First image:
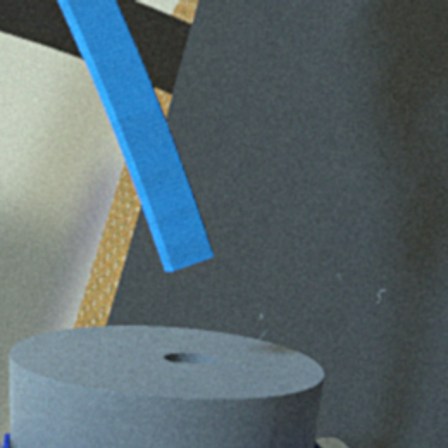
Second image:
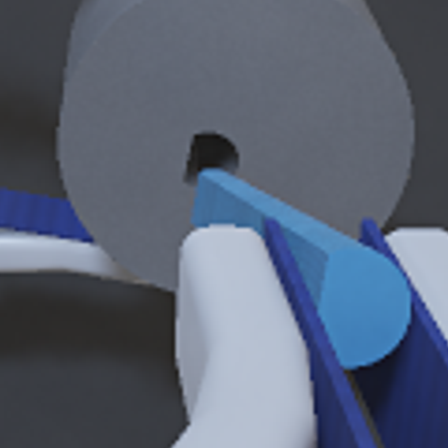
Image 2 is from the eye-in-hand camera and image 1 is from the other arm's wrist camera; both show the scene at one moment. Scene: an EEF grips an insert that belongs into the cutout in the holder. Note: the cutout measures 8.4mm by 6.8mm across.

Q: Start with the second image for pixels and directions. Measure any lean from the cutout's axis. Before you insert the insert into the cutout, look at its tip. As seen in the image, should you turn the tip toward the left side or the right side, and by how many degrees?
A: The right side, 5 degrees

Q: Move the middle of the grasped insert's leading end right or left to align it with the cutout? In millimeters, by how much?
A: 0.0 mm

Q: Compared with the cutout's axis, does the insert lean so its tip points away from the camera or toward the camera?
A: away

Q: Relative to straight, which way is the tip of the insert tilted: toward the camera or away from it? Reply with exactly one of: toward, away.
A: away

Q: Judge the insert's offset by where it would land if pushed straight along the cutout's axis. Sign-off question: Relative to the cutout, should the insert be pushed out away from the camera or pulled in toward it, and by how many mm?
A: Out away from the camera, 1.3 mm

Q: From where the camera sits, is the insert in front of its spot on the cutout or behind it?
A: in front
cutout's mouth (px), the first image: x=191, y=359
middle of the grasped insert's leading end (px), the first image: x=189, y=262
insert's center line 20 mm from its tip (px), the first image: x=140, y=126
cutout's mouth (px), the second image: x=207, y=161
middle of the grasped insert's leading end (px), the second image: x=212, y=199
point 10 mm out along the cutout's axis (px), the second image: x=211, y=194
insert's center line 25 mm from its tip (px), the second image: x=237, y=218
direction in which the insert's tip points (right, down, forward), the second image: [0.00, -0.08, 1.00]
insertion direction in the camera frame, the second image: [0.05, -0.43, 0.90]
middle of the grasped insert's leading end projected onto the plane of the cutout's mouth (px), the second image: x=206, y=152
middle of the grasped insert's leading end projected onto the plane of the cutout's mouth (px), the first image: x=184, y=359

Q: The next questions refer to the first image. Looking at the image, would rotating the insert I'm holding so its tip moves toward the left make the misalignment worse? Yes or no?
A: No

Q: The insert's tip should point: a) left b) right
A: a

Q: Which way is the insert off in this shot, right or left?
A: It's off to the left.
